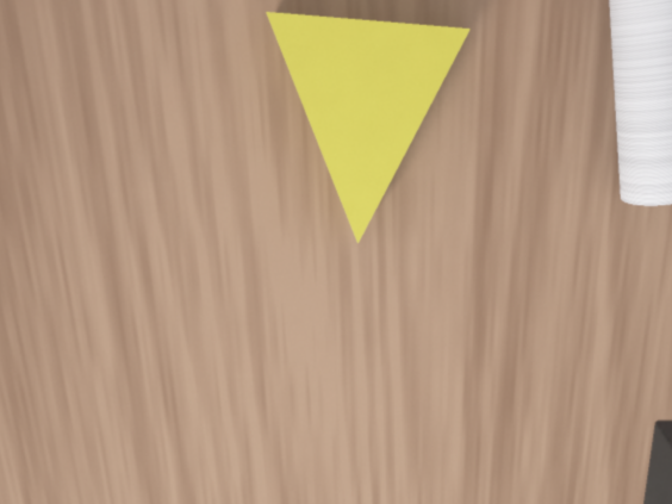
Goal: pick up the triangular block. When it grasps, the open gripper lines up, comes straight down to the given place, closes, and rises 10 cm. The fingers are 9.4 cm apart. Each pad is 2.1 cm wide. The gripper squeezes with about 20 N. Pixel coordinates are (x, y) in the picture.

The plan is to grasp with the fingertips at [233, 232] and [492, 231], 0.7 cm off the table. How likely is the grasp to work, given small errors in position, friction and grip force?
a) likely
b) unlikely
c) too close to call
a
